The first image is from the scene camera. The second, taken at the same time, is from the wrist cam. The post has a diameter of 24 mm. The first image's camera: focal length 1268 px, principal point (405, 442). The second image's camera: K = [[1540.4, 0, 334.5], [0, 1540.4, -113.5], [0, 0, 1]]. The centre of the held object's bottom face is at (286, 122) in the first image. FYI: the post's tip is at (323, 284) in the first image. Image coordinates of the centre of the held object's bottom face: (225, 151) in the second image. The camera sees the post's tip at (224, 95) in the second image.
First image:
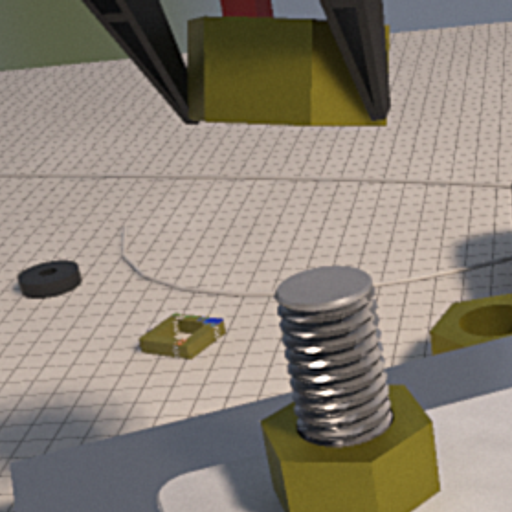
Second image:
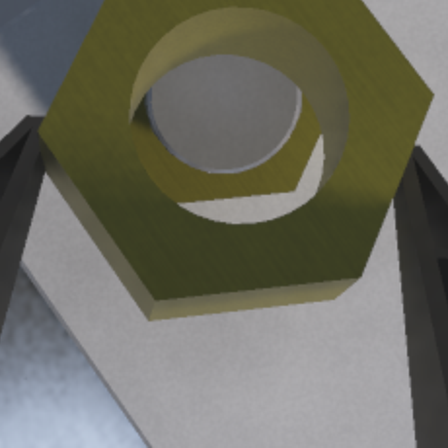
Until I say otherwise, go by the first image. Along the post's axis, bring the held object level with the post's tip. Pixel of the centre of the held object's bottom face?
(313, 292)

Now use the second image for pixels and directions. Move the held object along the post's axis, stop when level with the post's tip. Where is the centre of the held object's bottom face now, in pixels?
(220, 129)

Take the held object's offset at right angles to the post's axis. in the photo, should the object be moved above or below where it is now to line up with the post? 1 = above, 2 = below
1

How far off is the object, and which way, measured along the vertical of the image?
4.9 mm toward the bottom

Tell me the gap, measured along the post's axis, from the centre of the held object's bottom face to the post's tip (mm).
39.7

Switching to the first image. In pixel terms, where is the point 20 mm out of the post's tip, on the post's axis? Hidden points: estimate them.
(310, 202)

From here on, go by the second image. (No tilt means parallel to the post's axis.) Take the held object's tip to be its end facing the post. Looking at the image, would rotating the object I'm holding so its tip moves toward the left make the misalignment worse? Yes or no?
Yes

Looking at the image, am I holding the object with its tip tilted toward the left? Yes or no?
Yes

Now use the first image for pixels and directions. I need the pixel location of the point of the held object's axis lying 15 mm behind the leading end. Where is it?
(286, 49)

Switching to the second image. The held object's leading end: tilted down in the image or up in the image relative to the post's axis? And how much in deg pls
16° down

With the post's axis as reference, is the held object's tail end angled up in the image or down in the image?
Up

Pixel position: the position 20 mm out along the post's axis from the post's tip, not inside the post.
(227, 102)

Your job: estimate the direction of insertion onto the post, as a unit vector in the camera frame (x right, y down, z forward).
[-0.09, 0.09, 0.99]

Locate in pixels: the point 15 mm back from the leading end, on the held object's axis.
(236, 123)

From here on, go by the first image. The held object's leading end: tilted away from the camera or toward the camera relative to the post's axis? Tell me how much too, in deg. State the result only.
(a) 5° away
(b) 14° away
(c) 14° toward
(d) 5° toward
c

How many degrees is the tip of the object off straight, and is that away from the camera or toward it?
14°, toward the camera
